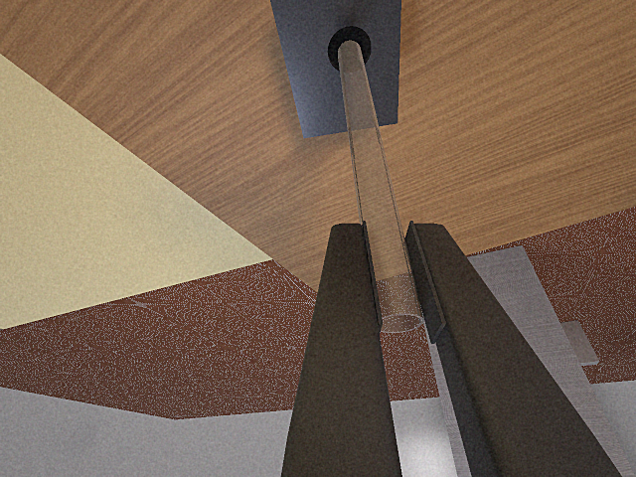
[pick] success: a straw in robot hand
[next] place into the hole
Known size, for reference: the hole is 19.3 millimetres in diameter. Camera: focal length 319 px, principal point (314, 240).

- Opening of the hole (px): (349, 50)
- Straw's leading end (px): (349, 53)
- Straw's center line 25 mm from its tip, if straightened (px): (354, 84)

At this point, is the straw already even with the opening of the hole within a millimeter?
No
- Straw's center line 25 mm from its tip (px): (354, 84)
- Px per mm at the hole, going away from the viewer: 2.4
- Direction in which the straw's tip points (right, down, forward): [-0.02, -0.80, 0.60]
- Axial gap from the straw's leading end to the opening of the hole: 12.3 mm
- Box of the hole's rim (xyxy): [327, 26, 371, 72]

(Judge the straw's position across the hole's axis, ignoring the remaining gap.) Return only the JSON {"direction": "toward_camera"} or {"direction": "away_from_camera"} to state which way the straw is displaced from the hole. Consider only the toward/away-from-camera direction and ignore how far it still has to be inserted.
{"direction": "toward_camera"}
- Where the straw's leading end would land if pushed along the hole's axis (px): (347, 40)

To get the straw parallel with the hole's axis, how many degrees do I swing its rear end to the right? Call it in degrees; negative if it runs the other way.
-0.6
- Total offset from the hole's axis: 4.3 mm
